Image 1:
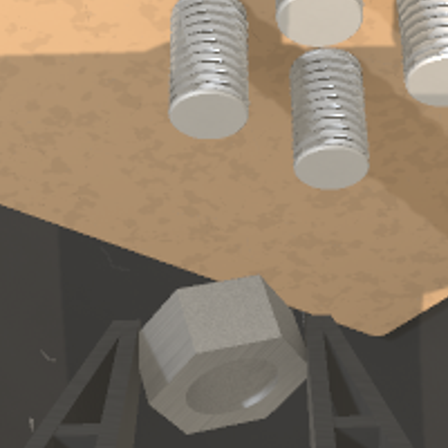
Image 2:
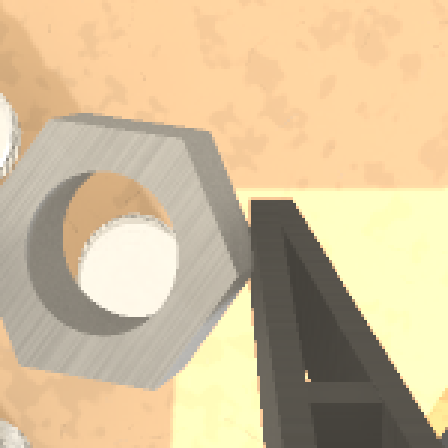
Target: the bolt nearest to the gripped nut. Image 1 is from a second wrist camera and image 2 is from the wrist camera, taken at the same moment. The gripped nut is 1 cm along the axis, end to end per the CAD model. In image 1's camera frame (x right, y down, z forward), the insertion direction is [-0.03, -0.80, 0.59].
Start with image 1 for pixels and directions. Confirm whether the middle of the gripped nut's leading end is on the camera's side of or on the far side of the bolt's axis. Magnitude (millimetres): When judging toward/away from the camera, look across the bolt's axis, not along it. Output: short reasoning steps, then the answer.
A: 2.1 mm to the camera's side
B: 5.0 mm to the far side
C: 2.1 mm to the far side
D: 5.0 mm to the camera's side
Leading end at (212, 323), bolt at (208, 117)
Gap along the axis ≈ 31.0 mm
Pushed straight on, it lands at (213, 137)
Its miss has a component of 20.7 px away from the camera
Scale that way ≈ 4.13 px/mm
Offset = 20.7 / 4.13 = 5.0 mm
Answer: B
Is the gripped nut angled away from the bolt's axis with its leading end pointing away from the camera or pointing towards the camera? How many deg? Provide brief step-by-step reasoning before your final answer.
If it were straight, the gripped nut would be seen about 61° from end-on
It's seen about 57° from end-on
Its rear end leans 61 - 57 = 4° towards the camera, so its leading end points away from the camera
Answer: 4° away
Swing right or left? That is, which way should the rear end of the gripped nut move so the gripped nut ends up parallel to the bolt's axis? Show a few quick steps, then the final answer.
Leading end at (212, 323)
10 mm back along its center line: (232, 385)
If it were straight, that would be at (212, 391)
The difference has a component of 20.0 px right
At about 7.74 px/mm, that's 20.0 / 7.74 = 2.6 mm
Its rear end leans asin(2.6 / 10) = 15° that way, so its leading end points left
Answer: Left
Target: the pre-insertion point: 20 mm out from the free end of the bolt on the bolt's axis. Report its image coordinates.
(208, 234)
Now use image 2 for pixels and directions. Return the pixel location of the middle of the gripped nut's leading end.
(133, 238)
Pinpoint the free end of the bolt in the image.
(135, 281)
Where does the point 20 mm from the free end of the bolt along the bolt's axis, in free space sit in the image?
(137, 293)
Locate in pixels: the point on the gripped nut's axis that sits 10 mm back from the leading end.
(101, 252)
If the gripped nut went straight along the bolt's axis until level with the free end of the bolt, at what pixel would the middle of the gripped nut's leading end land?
(131, 227)
